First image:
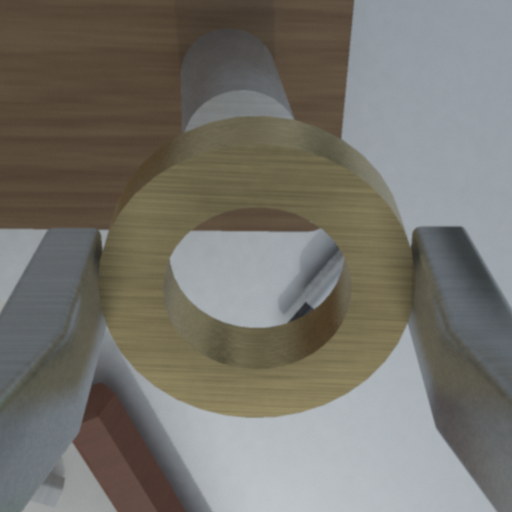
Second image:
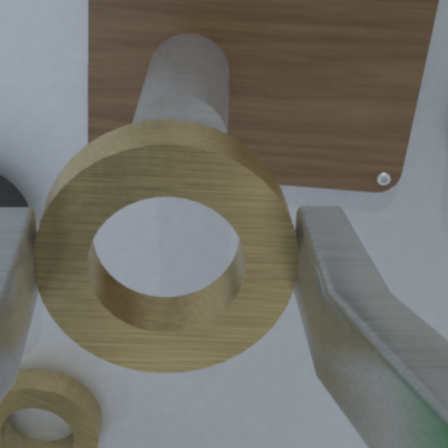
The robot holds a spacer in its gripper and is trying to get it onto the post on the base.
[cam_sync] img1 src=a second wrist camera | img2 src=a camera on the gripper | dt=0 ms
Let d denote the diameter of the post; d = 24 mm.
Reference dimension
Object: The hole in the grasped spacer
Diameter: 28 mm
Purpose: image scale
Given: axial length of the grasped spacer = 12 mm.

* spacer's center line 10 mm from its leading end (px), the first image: [257, 285]
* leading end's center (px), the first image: [257, 254]
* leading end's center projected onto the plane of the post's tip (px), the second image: [180, 138]
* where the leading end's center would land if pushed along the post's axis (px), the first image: [239, 150]
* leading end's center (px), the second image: [166, 235]
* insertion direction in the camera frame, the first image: [-0.10, -0.44, 0.89]
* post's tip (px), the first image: [241, 147]
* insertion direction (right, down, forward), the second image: [0.06, -0.48, 0.88]
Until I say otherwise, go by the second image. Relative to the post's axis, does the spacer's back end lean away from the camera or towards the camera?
towards
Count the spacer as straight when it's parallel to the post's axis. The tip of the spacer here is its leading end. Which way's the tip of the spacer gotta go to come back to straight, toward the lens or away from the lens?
Toward
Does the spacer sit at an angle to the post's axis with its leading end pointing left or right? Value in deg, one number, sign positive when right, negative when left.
-4.2
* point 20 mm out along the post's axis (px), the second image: [172, 178]
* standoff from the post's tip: 46 mm
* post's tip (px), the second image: [178, 141]
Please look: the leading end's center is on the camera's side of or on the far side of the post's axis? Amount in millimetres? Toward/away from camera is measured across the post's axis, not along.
camera's side, 1 mm
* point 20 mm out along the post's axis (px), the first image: [248, 185]
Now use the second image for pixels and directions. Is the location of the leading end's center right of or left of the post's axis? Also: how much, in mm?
0 mm
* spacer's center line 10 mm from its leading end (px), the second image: [166, 262]
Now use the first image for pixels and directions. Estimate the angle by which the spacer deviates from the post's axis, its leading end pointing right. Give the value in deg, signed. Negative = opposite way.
4.6
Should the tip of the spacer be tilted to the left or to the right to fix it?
The tip should be tilted to the left.
